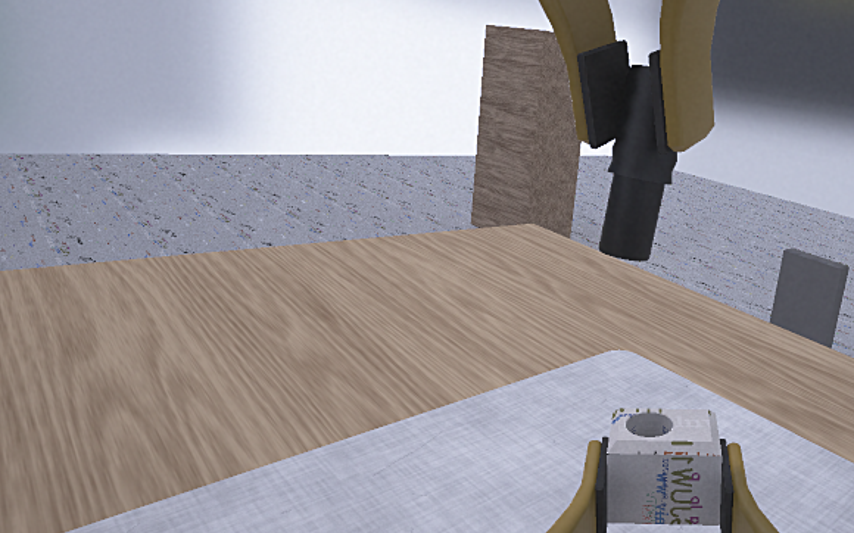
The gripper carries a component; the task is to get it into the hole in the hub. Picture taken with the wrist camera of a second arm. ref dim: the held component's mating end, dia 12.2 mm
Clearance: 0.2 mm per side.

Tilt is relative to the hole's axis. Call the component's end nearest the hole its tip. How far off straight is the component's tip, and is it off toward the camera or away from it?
7.2°, toward the camera

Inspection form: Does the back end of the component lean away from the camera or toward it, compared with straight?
The back end leans 7.2° away from the camera.

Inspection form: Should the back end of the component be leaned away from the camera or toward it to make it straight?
The back end should be leaned 7.2° toward the camera.

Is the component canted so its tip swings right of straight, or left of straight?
Left

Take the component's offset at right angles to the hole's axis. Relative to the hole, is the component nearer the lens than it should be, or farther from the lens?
Nearer

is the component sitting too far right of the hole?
no

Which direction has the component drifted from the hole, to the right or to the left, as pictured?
It has drifted to the left.
